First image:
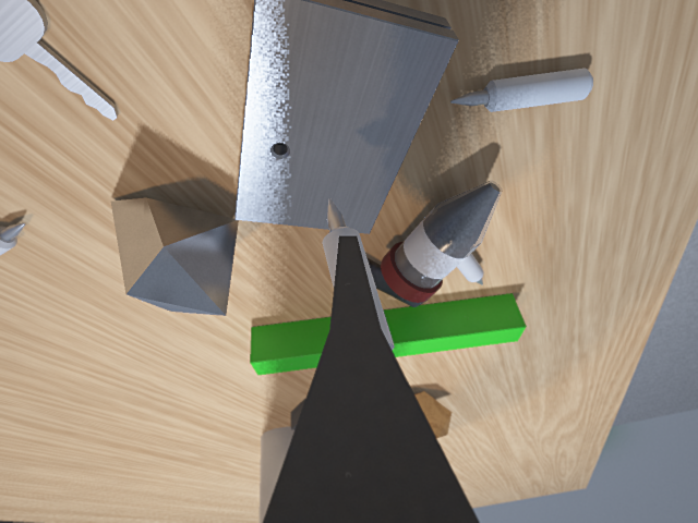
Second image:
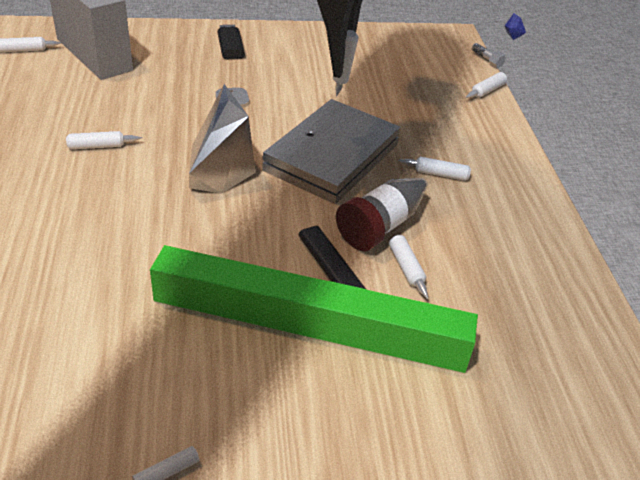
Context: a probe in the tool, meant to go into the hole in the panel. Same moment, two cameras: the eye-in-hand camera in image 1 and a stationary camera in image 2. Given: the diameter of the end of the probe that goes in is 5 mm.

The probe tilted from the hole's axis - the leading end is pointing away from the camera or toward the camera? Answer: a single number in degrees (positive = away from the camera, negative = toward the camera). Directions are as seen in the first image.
-7

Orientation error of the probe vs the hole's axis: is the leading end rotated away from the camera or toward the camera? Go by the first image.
Toward

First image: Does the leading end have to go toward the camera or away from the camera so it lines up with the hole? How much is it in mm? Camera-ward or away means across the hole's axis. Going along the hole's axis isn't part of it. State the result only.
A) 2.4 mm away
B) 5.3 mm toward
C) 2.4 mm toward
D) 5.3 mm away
D

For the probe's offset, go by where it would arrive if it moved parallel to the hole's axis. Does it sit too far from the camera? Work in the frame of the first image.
No.
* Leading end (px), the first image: (329, 199)
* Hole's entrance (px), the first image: (280, 150)
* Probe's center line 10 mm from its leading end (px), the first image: (336, 224)
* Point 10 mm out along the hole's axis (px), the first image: (280, 168)
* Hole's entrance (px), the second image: (310, 133)
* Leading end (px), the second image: (336, 96)
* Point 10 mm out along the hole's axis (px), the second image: (311, 121)
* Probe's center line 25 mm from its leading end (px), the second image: (343, 67)
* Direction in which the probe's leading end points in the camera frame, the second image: [-0.16, 0.62, 0.77]
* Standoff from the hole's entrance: 32.0 mm
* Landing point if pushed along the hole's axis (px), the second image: (332, 135)
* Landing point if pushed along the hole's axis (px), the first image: (322, 136)
